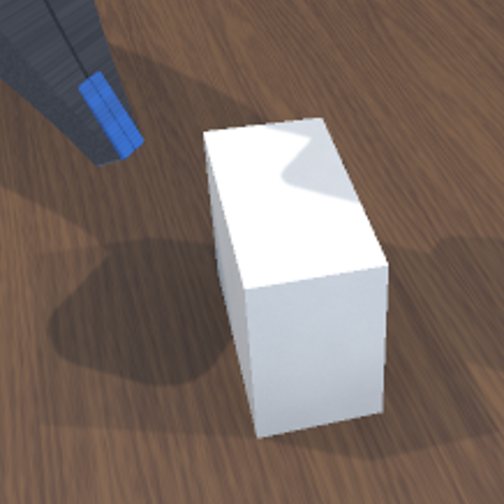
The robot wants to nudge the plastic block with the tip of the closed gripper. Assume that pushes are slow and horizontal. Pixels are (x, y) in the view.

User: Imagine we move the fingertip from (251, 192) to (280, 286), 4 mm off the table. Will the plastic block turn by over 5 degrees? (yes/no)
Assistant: no
